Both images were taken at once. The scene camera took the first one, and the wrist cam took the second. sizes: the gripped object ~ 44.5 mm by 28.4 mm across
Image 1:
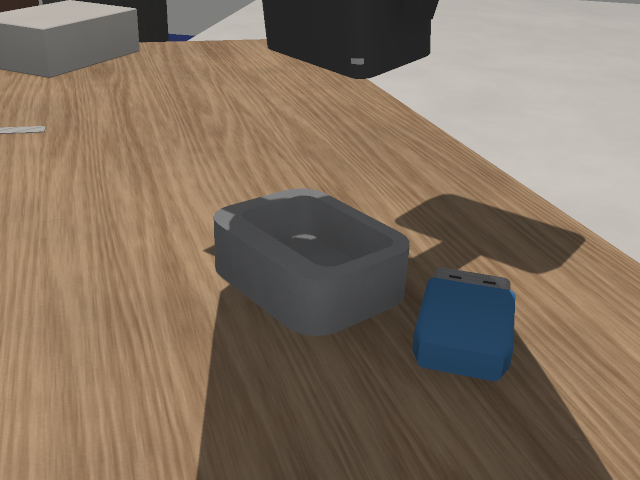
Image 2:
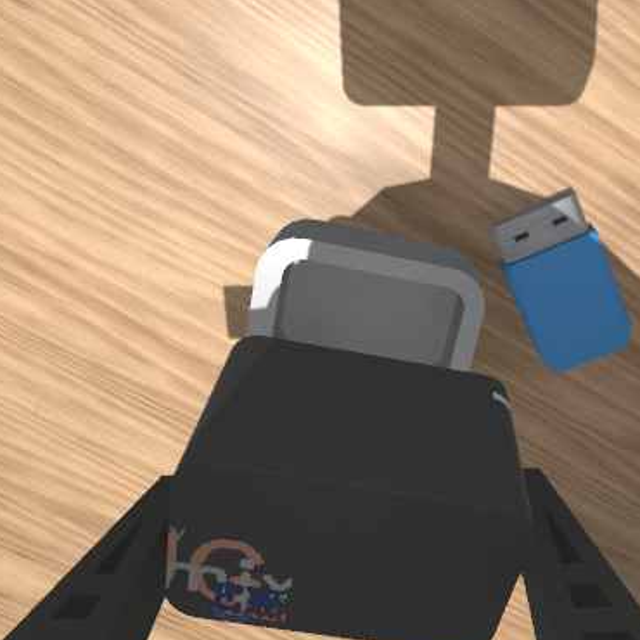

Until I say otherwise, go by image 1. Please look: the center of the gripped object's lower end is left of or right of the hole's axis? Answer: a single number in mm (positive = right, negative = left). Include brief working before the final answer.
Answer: Leading end at x=346, y=49, hole at x=315, y=227
Gap along the axis ≈ 55.2 mm
Pushed straight in, it lands at x=336, y=222
Its miss has a component of 20.4 px right
Scale that way ≈ 3.12 px/mm
Offset = 20.4 / 3.12 = 6.5 mm
Answer: 6.5
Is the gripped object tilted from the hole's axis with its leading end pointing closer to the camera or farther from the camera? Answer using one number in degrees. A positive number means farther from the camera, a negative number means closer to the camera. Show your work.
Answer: If it were straight, the gripped object would be seen about 78° from end-on
It's seen about 71° from end-on
Its tail end leans 78 - 71 = 7° closer to the camera, so its leading end points farther from the camera
Answer: 7
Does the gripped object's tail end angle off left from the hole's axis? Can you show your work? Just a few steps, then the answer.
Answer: Leading end at x=346, y=49
10 mm back along its center line: x=344, y=14
If it were straight, that would be at x=348, y=13
The difference has a component of 4.0 px left
At about 3.56 px/mm, that's 4.0 / 3.56 = 1.1 mm
Its tail end leans asin(1.1 / 10) = 6° that way, so its leading end points right
Answer: Yes
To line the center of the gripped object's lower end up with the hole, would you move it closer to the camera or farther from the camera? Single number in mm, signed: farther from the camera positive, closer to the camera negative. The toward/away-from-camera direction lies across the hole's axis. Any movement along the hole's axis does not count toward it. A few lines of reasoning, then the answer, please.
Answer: Image 1: leading end at x=346, y=49, hole at x=315, y=227
Image 2: leading end at x=360, y=424, hole at x=366, y=328
Let g be the gap along the axis, d the offset away from image 1's camera, and s the offset to the right in image 1
s ≈ 6.5 mm
In image 1 it looks 51.6 mm out along the axis: 0.9 g + 0.44 d - 0.01 s = 51.6
In image 2 it looks 15.6 mm out along the axis: 0.41 g - 0.64 d - 0.65 s = 15.6
Solving: g = 55.2 mm, d = 4.4 mm
Answer: -4.4
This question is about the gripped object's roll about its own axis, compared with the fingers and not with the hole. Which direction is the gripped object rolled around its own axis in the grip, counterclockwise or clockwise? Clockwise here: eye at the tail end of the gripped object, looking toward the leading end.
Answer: Clockwise
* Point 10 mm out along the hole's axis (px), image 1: x=316, y=198
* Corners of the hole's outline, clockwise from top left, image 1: x=235, y=213, x=307, y=193, x=400, y=242, x=325, y=270
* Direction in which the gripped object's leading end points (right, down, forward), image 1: [0.08, 0.83, 0.55]
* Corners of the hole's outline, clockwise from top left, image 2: x=285, y=255, x=468, y=291, x=442, y=396, x=267, y=364
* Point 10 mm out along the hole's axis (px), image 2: x=364, y=346
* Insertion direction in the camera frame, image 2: [-0.01, -0.28, 0.96]
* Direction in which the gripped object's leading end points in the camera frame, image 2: [0.01, -0.43, 0.90]
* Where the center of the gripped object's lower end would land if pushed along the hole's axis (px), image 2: x=375, y=300
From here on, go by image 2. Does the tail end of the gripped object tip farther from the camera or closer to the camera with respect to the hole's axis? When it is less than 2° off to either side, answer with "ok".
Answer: Farther
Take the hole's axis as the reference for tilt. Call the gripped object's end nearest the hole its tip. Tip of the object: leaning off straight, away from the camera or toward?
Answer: Toward
